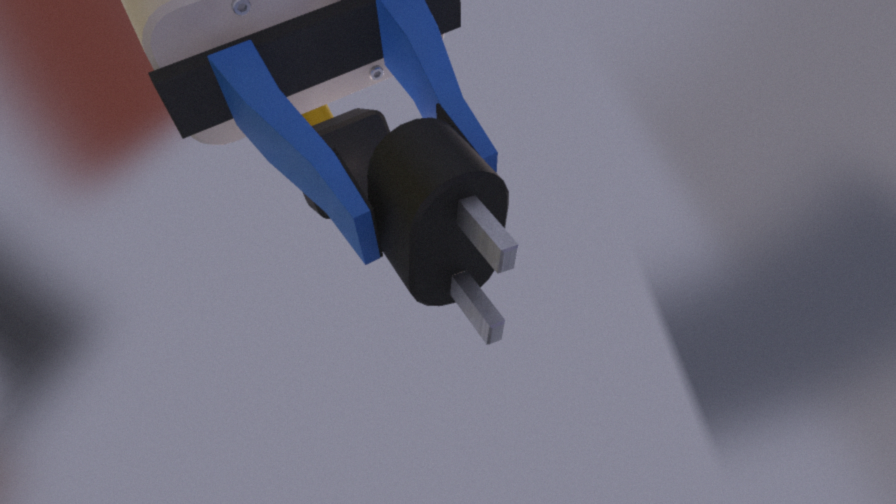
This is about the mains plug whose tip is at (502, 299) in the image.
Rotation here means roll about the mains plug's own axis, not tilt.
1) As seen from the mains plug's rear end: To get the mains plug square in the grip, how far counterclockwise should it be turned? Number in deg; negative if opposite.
-11.5
